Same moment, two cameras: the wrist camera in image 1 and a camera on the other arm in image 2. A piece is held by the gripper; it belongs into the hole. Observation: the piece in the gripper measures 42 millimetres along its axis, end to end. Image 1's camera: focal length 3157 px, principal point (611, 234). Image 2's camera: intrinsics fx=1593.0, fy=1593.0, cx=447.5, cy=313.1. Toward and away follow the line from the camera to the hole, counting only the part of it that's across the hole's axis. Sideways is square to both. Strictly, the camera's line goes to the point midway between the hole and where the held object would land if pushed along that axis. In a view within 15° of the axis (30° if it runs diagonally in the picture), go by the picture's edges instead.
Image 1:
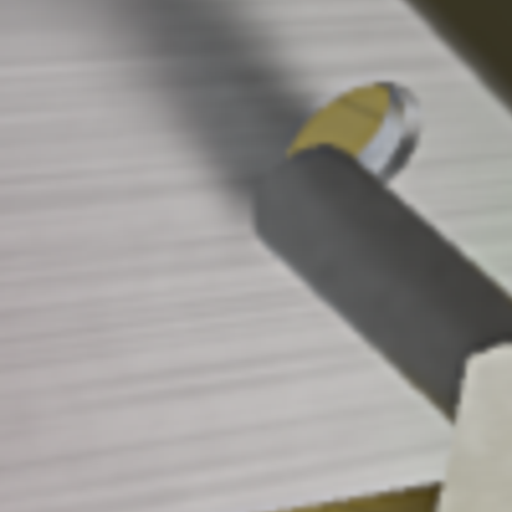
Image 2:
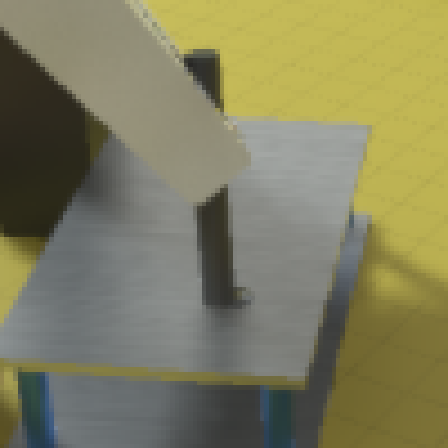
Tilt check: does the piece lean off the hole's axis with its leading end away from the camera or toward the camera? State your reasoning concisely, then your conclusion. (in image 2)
Leading end at (219, 300)
30 mm back along its center line: (206, 127)
If it were straight, that would be at (209, 138)
The difference has a component of 13.4 px away from the camera
At about 2.8 px/mm, that's 13.4 / 2.8 = 4.8 mm
Its rear end leans asin(4.8 / 30) = 9° that way, so its leading end points toward the camera
Answer: toward
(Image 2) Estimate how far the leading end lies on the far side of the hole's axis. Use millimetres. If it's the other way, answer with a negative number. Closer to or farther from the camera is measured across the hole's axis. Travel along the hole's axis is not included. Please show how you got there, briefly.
Image 2: leading end at (219, 300), hole at (234, 297)
Image 1: leading end at (308, 200), hole at (353, 148)
Let g be the gap along the axis, d the offset away from image 2's camera, and s the offset to the right in image 2
s ≈ -2.5 mm
In image 2 it looks -0.4 mm out along the axis: 0.85 g + 0.53 d = -0.4
In image 1 it looks 0.4 mm out along the axis: 0.78 g - 0.5 d + 0.38 s = 0.4
Solving: g = 0.6 mm, d = -1.7 mm
Answer: -1.7
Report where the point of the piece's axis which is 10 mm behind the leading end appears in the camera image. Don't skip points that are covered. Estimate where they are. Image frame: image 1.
(430, 311)
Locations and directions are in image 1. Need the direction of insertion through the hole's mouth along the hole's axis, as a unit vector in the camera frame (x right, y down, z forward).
[-0.57, -0.60, 0.56]
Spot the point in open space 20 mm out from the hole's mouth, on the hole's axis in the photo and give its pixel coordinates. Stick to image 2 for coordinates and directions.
(228, 192)
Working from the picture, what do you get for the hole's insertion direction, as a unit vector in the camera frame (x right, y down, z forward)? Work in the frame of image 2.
[-0.03, 0.84, 0.54]
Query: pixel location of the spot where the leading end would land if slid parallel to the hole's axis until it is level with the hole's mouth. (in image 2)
(219, 303)
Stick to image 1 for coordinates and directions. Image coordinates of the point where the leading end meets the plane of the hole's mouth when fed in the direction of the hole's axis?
(301, 192)
